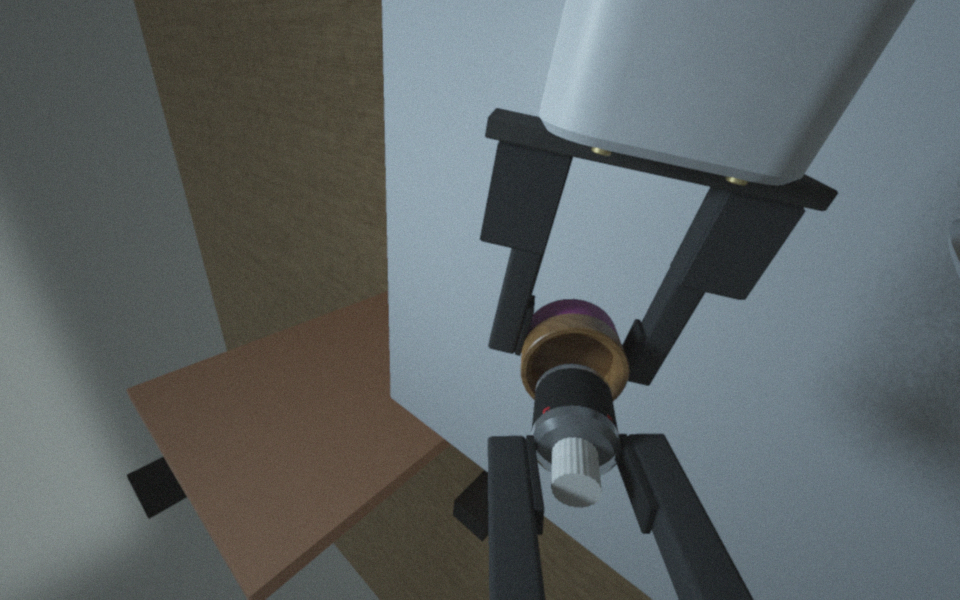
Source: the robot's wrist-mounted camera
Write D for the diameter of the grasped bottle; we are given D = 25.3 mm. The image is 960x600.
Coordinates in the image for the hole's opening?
(573, 374)

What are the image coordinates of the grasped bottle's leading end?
(572, 391)

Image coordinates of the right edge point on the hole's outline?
(617, 370)

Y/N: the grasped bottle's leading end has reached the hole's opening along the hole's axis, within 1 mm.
no

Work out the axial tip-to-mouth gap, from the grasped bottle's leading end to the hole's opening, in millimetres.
9.5

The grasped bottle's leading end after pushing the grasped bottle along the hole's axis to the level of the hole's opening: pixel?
(570, 374)

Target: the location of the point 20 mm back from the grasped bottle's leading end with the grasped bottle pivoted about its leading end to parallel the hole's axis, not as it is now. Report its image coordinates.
(578, 433)

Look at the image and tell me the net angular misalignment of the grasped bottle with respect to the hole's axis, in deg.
3

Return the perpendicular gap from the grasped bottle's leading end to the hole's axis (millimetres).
1.2
